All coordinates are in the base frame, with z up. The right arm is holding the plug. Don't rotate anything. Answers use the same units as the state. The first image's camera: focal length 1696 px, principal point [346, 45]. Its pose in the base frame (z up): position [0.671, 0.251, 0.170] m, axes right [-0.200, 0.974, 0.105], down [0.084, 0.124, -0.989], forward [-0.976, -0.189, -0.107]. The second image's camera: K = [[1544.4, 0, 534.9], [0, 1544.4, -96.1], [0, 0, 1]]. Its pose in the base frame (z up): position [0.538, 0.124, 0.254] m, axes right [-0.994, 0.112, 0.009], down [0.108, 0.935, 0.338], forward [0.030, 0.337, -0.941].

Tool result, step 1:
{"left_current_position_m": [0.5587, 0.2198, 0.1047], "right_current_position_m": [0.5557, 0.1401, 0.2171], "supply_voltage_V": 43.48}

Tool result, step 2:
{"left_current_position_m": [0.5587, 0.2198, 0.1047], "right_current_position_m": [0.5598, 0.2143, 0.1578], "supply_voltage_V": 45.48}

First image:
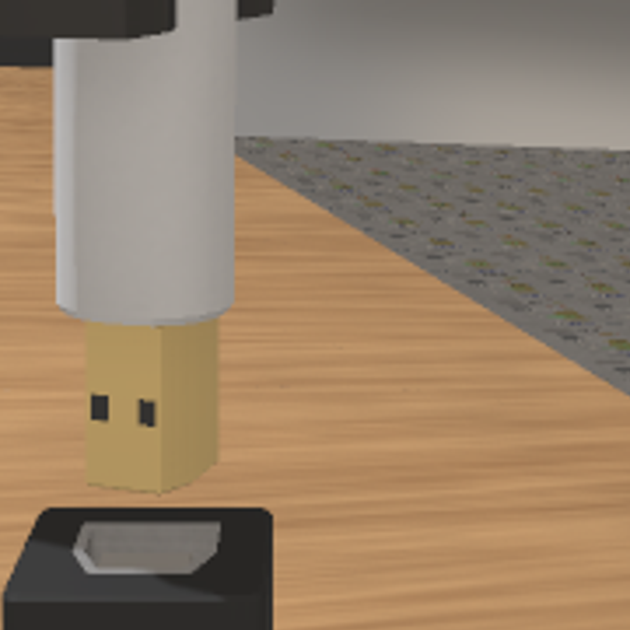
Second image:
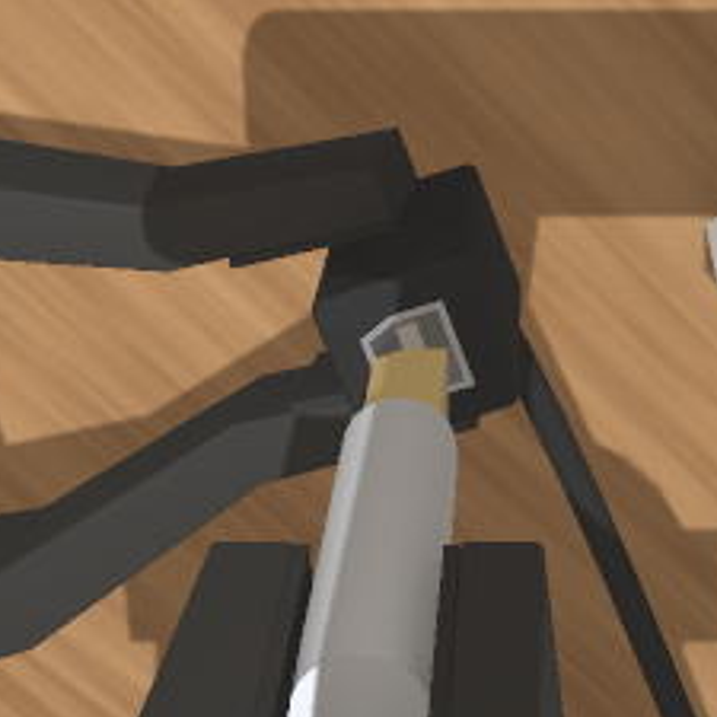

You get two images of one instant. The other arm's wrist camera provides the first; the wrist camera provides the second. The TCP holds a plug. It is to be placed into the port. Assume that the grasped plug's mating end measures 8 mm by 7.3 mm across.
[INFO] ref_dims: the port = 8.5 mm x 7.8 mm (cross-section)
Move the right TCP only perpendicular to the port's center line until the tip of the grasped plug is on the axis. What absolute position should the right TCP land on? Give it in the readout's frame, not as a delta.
[0.5598, 0.2143, 0.1578]
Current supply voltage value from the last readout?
45.48 V
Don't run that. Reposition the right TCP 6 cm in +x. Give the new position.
[0.6198, 0.2143, 0.1578]
